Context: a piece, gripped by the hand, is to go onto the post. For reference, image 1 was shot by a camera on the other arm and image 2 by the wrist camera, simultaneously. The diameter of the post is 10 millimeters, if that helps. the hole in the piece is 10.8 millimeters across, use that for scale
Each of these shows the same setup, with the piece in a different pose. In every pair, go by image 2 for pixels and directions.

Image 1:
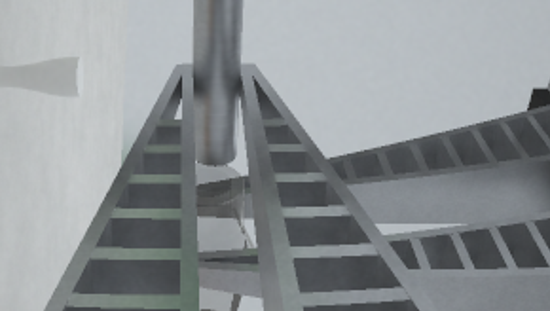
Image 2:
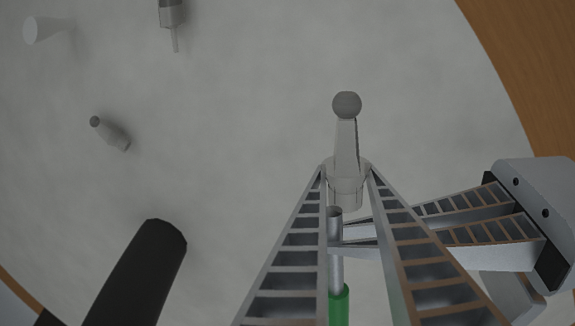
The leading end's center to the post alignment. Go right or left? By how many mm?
6 mm left

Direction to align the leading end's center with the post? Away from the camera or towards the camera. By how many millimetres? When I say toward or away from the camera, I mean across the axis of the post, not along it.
2 mm towards

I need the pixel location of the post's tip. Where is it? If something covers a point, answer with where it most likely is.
(332, 211)

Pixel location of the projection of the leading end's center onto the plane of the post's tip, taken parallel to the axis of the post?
(345, 208)

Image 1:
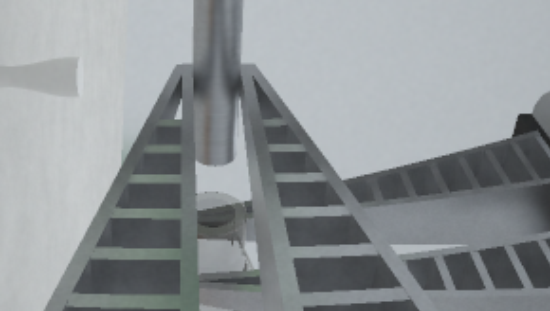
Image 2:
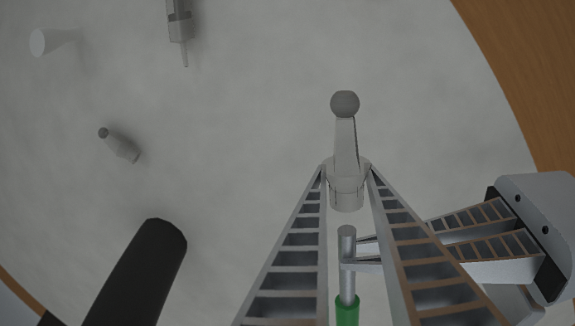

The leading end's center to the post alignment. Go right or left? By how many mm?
0 mm

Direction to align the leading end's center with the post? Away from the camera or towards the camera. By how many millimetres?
0 mm

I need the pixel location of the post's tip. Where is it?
(346, 230)

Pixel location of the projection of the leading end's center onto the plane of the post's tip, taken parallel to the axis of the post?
(346, 230)

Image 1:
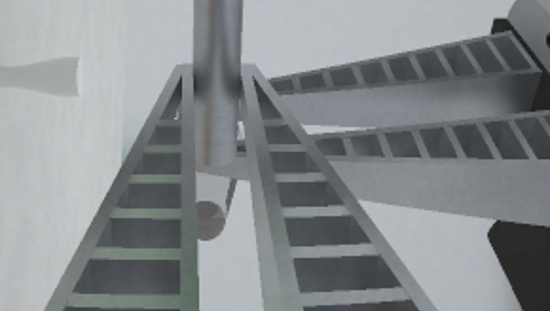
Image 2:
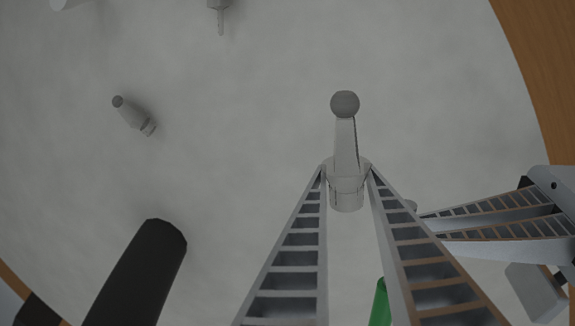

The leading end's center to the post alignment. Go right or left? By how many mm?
30 mm right

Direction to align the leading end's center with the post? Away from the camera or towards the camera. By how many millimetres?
6 mm away

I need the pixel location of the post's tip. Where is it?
(407, 204)

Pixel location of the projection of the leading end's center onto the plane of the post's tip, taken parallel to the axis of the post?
(346, 204)

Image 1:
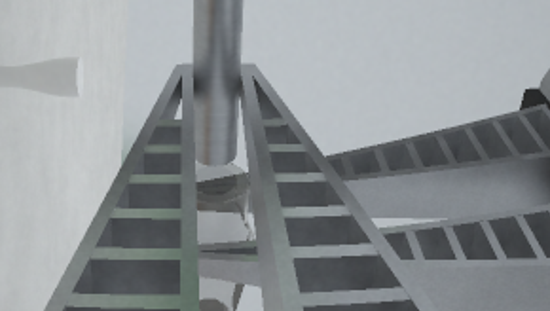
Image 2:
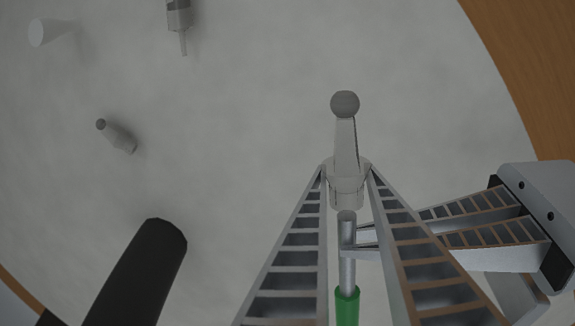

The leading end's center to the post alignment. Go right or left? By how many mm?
0 mm

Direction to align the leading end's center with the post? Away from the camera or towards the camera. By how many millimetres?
0 mm

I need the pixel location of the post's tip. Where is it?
(346, 215)

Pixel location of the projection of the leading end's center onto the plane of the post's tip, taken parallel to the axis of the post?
(346, 215)

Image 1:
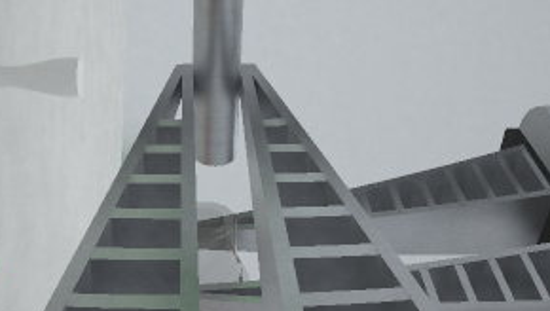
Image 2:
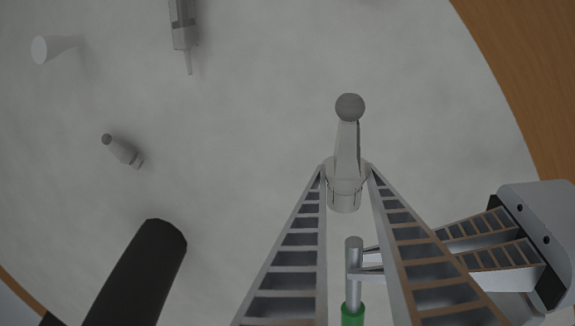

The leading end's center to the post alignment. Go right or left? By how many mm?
5 mm right

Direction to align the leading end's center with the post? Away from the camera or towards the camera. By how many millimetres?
2 mm towards

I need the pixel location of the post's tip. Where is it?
(354, 242)

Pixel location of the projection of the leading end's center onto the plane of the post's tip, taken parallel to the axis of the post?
(344, 239)

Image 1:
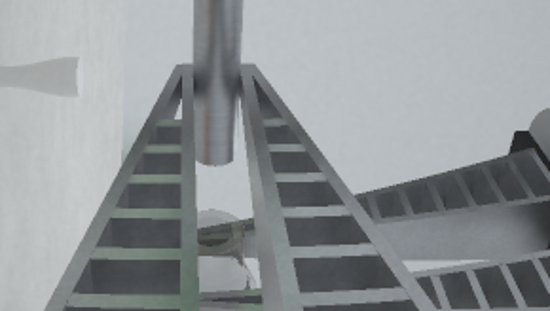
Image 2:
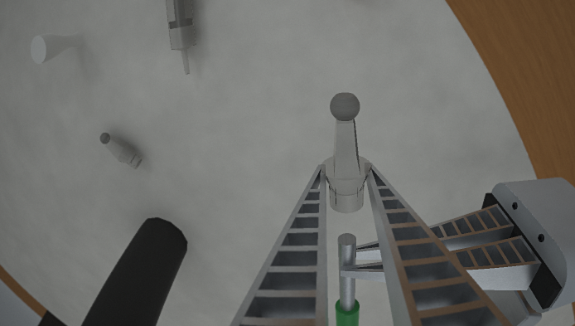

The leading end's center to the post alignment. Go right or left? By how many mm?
0 mm

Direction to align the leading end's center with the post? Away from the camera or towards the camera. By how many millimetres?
0 mm

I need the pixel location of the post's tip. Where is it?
(347, 239)

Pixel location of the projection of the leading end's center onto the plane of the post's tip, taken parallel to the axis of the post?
(347, 238)
